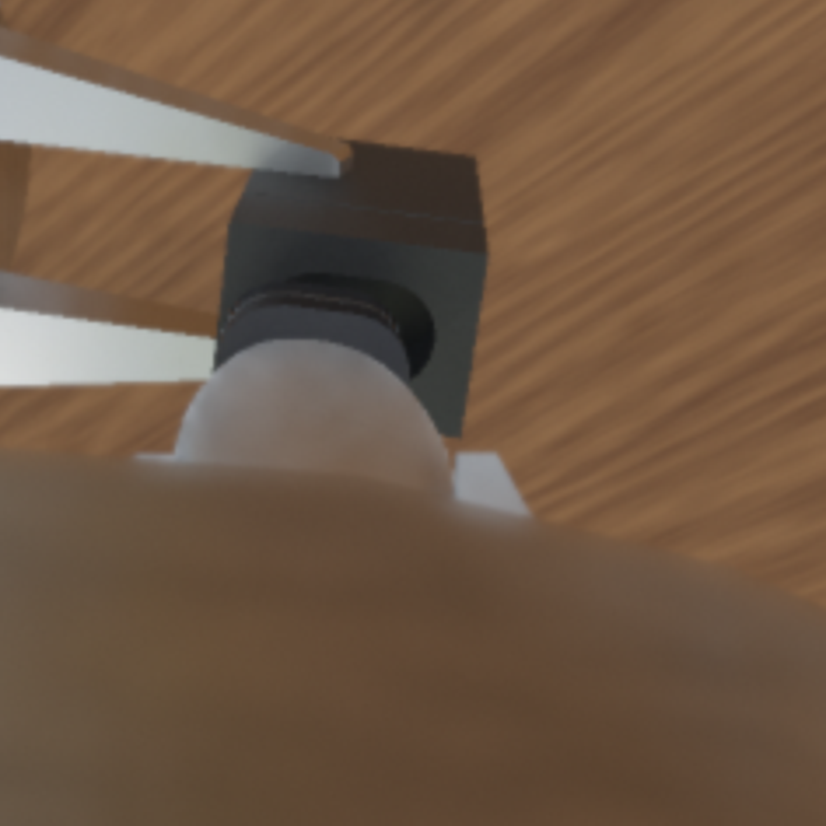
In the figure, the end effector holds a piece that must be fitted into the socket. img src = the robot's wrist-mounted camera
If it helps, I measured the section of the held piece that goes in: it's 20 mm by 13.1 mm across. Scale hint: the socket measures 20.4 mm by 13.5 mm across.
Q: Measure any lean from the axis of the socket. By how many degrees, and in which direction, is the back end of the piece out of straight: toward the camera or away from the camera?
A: 9°, toward the camera
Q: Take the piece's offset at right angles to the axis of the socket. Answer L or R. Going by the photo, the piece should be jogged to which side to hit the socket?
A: R
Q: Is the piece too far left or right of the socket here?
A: left
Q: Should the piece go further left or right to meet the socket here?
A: right
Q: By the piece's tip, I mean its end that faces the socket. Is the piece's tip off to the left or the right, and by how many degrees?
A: The left, 4°
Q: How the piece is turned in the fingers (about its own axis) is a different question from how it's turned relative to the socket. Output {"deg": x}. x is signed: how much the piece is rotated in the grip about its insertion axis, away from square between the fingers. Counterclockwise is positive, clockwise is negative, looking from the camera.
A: {"deg": -9}
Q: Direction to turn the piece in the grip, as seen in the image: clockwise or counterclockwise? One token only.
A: counterclockwise
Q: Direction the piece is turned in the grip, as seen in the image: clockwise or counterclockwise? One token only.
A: clockwise
